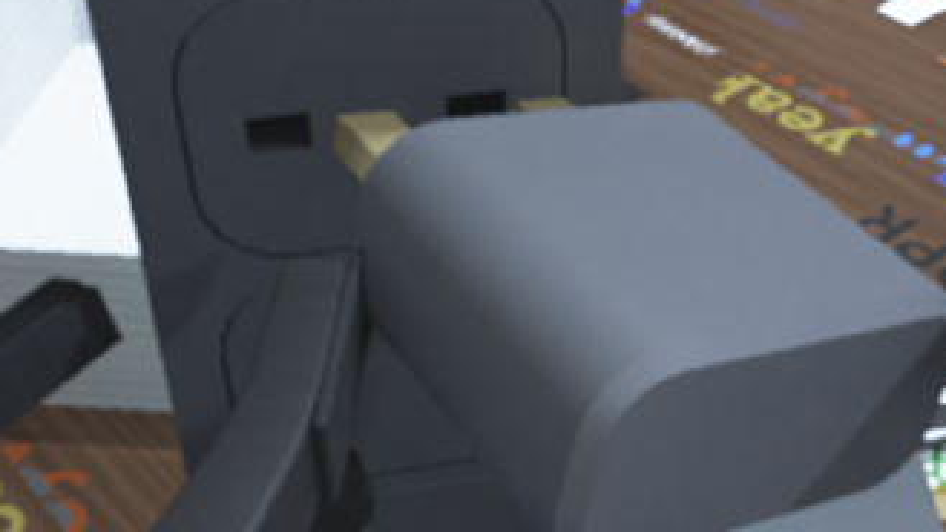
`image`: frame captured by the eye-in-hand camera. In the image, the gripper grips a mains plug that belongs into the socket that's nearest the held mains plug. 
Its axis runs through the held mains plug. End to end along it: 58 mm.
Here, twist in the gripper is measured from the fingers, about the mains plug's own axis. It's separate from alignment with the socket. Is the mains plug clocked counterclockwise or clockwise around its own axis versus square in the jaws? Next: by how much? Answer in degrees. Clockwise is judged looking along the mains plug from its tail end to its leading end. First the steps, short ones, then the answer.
Across its leading end, its midline runs from x=447, y=136 to x=454, y=104
Square in the fingers, that would run from x=452, y=135 to x=450, y=104
So it's rolled about 15° clockwise
So: clockwise, 15°
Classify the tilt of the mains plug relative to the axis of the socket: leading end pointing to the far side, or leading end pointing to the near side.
near side
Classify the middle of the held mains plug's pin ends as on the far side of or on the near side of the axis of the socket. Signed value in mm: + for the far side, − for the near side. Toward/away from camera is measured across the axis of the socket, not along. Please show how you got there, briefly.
Leading end at x=451, y=120, socket at x=378, y=121
Gap along the axis ≈ 4.9 mm
Pushed straight in, it lands at x=444, y=97
Its miss has a component of 8.5 px to the near side
Scale that way ≈ 7.63 px/mm
Offset = 8.5 / 7.63 = 1.1 mm
So: -1.1
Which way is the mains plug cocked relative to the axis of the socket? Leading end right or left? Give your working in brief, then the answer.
Leading end at x=451, y=120
50 mm back along its center line: x=727, y=382
If it were straight, that would be at x=537, y=430
The difference has a component of 200.2 px right
At about 11.63 px/mm, that's 200.2 / 11.63 = 17.2 mm
Its tail end leans asin(17.2 / 50) = 20° that way, so its leading end points left
So: left
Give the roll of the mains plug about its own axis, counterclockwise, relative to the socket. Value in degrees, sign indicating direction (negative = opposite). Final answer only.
-14
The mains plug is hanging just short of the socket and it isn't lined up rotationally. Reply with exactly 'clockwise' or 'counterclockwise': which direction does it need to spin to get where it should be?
counterclockwise
